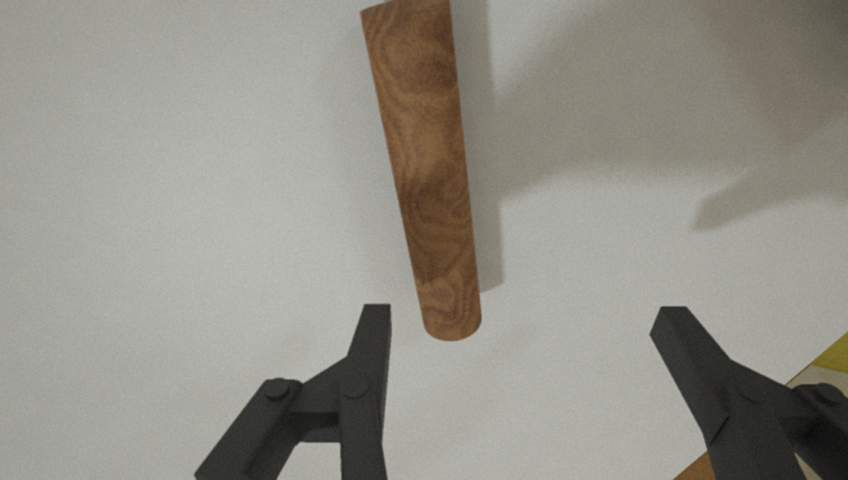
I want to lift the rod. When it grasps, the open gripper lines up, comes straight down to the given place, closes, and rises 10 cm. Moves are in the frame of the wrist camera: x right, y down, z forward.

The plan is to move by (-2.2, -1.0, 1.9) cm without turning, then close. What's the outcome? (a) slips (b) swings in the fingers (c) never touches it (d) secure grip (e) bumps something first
d

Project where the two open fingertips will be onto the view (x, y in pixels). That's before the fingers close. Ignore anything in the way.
(322, 272) and (547, 274)

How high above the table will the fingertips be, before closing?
0.7 cm
